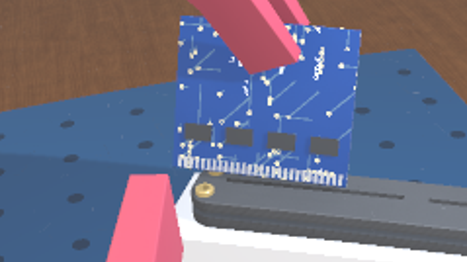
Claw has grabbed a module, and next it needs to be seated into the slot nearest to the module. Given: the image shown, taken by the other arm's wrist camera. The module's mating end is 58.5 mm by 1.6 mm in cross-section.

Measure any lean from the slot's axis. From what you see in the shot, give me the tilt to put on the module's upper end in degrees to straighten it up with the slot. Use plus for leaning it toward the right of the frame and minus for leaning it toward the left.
-7°

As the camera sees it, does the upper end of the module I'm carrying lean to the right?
Yes

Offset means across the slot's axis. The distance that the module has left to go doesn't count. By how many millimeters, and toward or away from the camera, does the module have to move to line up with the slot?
4 mm toward the camera.

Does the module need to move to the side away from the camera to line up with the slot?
No

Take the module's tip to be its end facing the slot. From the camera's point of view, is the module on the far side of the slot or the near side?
The far side

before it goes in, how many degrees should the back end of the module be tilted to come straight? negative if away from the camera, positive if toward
+19°

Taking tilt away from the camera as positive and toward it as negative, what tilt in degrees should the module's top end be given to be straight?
-19°

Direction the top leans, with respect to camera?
Away from the camera.

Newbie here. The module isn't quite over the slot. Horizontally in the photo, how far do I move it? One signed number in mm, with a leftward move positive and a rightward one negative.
-18 mm

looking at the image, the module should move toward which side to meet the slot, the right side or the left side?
the right side

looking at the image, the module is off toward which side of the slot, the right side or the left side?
the left side
